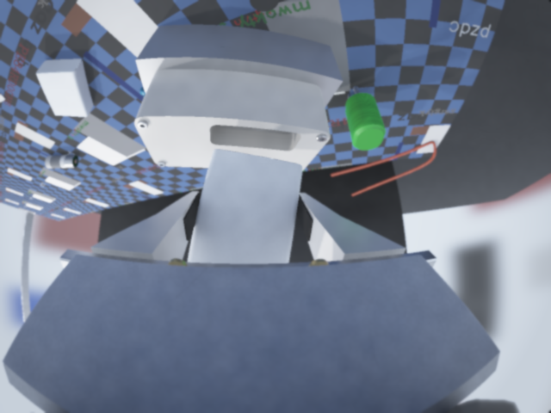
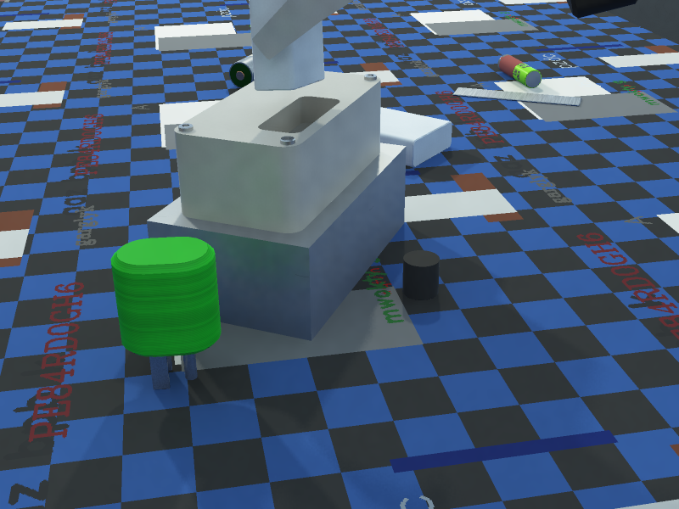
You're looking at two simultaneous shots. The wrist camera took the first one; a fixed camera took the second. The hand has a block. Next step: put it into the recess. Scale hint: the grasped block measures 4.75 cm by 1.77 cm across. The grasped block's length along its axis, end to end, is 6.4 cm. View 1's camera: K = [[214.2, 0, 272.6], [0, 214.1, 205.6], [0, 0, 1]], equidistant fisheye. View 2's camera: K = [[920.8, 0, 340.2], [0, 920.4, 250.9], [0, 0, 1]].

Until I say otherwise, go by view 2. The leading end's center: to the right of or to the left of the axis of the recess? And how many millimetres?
3.6 mm left

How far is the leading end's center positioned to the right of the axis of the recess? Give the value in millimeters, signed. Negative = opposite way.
-3.6

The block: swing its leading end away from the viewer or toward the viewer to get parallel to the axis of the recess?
away

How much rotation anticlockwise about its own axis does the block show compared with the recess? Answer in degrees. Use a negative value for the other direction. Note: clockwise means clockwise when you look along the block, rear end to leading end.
+6.9

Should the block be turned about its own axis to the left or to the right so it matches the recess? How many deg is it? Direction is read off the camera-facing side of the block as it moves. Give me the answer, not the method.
6.9° left
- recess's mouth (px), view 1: [254, 138]
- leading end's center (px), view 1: [257, 161]
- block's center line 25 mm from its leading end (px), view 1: [248, 206]
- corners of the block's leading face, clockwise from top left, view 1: [213, 148], [302, 164], [296, 175], [218, 160]
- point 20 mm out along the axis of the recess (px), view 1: [254, 170]
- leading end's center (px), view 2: [291, 84]
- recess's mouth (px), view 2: [300, 113]
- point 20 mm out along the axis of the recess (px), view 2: [299, 68]
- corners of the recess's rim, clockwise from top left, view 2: [254, 128], [302, 95], [342, 99], [298, 134]
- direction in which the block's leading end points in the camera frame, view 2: [0.04, 0.96, 0.27]
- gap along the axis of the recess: 13.1 mm
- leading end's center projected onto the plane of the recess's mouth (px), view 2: [292, 114]
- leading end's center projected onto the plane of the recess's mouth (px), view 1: [257, 141]

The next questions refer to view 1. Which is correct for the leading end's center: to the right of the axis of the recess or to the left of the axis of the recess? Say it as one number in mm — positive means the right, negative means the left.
+1.6
